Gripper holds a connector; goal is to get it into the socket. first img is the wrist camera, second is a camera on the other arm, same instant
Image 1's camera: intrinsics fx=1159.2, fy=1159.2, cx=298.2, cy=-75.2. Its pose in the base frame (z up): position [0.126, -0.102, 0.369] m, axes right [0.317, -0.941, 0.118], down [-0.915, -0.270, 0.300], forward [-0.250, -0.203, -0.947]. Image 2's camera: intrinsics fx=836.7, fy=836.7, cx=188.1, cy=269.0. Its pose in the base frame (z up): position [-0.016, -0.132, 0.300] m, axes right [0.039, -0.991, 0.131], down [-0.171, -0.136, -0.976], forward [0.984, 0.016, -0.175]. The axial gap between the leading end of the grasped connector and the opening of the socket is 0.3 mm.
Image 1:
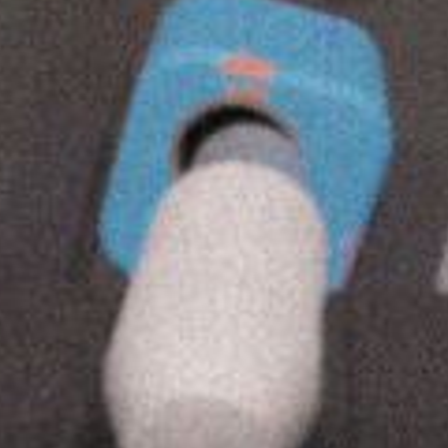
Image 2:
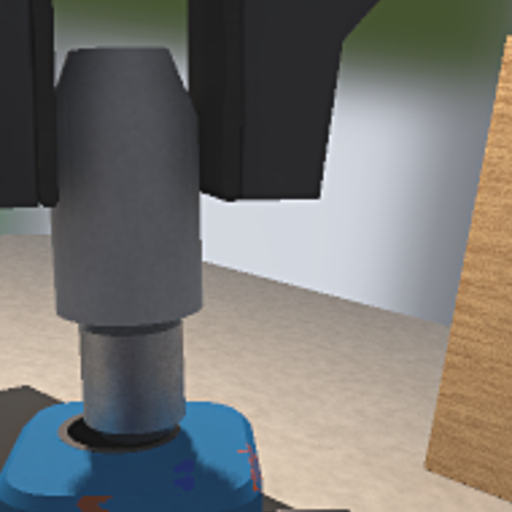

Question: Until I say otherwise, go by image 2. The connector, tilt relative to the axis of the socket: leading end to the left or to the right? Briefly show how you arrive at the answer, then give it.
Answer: Leading end at (135, 428)
30 mm back along its center line: (123, 158)
If it were straight, that would be at (132, 158)
The difference has a component of 8.9 px to the left
At about 9.57 px/mm, that's 8.9 / 9.57 = 0.9 mm
Its back end leans asin(0.9 / 30) = 2° that way, so its leading end points to the right
Answer: right
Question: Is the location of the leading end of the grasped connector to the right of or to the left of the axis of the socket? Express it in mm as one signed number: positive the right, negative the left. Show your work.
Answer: Leading end at (135, 428), socket at (119, 428)
Gap along the axis ≈ 0.3 mm
Pushed straight in, it lands at (135, 431)
Its miss has a component of 16.2 px to the right
Scale that way ≈ 8.94 px/mm
Offset = 16.2 / 8.94 = 1.8 mm
Answer: 1.8
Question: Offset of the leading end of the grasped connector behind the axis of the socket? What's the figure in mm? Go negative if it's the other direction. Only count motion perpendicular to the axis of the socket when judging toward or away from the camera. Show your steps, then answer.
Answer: Image 2: leading end at (135, 428), socket at (119, 428)
Image 1: leading end at (250, 168), socket at (234, 156)
Let g be the gap along the axis, d the offset away from image 2's camera, and s the offset to the right in image 2
s ≈ 1.8 mm
In image 2 it looks -0.1 mm out along the axis: 0.93 g + 0.37 d = -0.1
In image 1 it looks 0.9 mm out along the axis: 0.47 g - 0.88 d + 0.06 s = 0.9
Solving: g = 0.2 mm, d = -0.8 mm
Answer: -0.8
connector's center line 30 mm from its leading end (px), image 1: (217, 356)
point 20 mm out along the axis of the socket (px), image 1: (218, 269)
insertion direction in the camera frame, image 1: [0.01, -0.28, 0.96]
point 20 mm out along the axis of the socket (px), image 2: (116, 253)
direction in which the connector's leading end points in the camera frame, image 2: [0.03, 0.98, 0.19]
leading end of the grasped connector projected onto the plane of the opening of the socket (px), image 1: (250, 167)
